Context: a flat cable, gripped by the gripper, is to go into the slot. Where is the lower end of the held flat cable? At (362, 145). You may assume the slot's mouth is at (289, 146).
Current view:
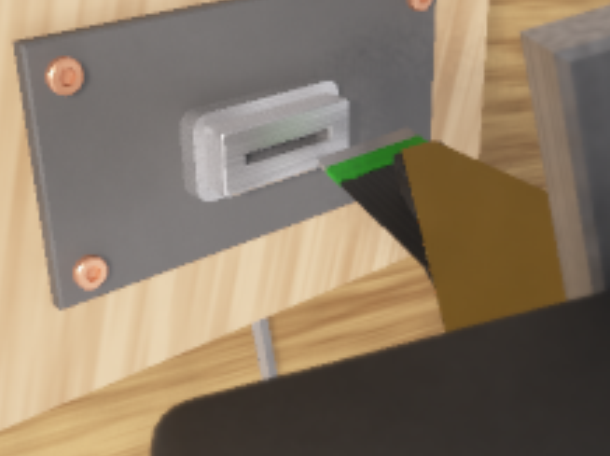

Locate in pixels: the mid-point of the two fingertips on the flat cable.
(428, 196)

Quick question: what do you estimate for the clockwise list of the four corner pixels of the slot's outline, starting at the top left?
(246, 154), (329, 128), (329, 139), (247, 165)

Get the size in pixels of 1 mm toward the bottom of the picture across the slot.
6.2

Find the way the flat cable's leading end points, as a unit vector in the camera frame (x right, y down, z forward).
[-0.25, -0.41, 0.87]

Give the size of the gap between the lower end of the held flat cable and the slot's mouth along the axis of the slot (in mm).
4 mm

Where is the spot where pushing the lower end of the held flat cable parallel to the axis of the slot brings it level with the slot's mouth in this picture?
(344, 139)

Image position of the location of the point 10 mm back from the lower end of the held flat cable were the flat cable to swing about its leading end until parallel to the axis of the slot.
(407, 160)

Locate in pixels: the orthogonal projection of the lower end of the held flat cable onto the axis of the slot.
(306, 153)

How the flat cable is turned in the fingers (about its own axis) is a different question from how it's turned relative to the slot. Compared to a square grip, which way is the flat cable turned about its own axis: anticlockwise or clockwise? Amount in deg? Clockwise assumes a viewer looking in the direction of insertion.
clockwise, 2.0°

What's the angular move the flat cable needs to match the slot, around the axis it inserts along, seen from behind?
11.2 degrees clockwise

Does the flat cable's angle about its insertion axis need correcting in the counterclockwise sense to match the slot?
No.

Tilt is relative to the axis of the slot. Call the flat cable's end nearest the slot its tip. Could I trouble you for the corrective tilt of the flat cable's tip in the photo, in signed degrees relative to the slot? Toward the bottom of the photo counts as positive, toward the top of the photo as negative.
+11.5°

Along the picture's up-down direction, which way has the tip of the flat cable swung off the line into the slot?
Upward

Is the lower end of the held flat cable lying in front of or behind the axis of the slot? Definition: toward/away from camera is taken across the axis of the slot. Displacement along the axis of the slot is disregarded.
behind

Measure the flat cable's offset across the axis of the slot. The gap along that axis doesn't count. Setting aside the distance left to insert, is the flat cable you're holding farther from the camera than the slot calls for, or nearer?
Farther

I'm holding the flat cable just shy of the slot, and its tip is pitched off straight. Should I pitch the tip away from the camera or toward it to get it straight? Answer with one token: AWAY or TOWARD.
TOWARD

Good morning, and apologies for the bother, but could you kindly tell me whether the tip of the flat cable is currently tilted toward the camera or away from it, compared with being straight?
Away
